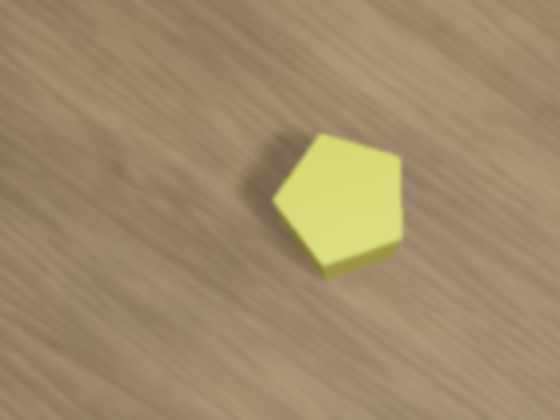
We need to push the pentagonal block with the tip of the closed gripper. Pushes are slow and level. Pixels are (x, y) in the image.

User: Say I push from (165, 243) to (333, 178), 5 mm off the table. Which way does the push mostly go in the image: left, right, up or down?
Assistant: right

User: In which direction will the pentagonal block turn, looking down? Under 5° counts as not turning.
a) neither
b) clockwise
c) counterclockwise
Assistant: b
